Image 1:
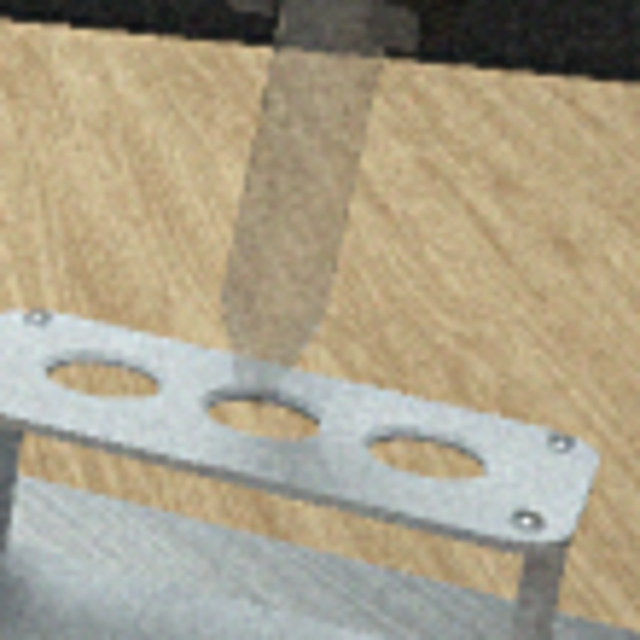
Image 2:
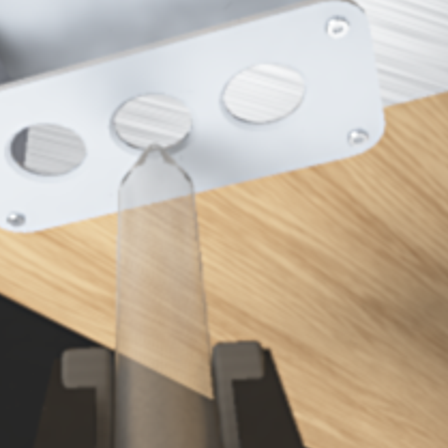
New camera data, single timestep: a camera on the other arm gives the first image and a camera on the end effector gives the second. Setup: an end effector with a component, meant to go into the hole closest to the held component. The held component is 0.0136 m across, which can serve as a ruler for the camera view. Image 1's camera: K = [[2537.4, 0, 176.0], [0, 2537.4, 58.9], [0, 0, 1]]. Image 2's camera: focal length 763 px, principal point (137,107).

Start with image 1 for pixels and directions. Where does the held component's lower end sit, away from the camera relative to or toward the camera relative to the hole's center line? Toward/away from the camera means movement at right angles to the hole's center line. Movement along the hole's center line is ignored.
toward
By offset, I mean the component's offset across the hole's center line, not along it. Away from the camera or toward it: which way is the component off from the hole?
toward
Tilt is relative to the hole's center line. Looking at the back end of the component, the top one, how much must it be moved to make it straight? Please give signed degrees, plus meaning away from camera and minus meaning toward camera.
-7.8°
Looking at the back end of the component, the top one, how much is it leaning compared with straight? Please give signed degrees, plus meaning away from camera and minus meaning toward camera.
+7.8°
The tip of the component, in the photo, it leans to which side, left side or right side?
left
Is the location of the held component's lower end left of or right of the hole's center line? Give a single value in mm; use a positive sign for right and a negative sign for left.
-1.7
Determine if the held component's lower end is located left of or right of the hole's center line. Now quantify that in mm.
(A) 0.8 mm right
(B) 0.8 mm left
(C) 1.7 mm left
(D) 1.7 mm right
C
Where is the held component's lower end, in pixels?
(252,399)
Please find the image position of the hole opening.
(264,412)
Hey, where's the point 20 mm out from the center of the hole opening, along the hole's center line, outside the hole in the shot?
(287,266)
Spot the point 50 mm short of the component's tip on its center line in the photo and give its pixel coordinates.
(335,18)
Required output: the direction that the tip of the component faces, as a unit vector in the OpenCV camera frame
[-0.21, 0.97, 0.10]
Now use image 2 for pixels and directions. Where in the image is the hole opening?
(153,127)
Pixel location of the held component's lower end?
(154,150)
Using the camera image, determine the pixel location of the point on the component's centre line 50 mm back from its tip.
(164,372)
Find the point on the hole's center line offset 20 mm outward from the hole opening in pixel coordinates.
(158,208)
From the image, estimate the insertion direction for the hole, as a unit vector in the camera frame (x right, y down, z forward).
[-0.03, -0.68, 0.73]
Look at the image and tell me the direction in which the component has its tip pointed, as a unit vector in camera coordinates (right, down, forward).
[-0.01, -0.57, 0.82]
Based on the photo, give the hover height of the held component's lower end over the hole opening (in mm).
2.6 mm
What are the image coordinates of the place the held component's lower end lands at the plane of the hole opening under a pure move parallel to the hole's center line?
(153,140)
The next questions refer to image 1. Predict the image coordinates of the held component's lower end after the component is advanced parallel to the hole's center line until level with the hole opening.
(249,418)
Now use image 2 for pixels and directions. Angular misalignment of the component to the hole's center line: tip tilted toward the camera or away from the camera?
away
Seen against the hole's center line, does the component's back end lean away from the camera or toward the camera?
toward
